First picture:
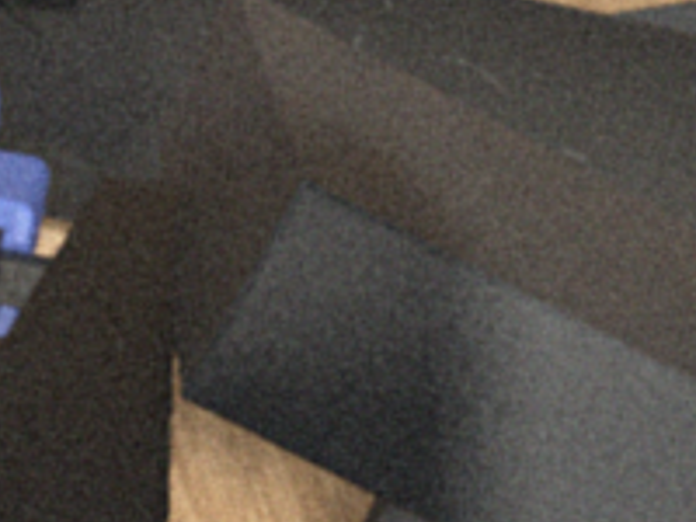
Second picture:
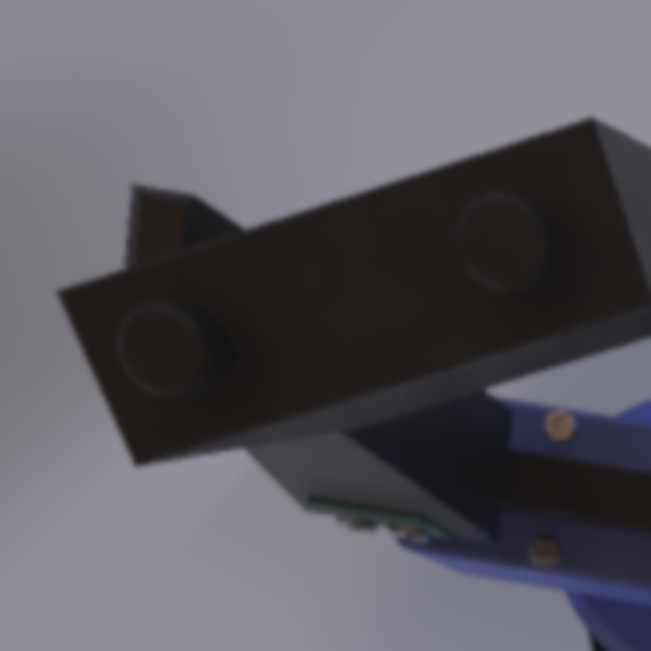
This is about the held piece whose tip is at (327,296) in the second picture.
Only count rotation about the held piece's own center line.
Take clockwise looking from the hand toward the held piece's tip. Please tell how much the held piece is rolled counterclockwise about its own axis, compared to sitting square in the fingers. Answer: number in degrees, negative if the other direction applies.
-24.9

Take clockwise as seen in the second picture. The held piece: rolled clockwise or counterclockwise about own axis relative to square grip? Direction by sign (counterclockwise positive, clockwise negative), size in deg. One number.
24.9

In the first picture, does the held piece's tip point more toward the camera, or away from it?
Away

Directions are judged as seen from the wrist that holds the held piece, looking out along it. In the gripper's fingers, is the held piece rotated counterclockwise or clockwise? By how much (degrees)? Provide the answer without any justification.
Clockwise, 24.9 degrees

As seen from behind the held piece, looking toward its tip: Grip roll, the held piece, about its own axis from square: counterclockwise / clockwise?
Clockwise
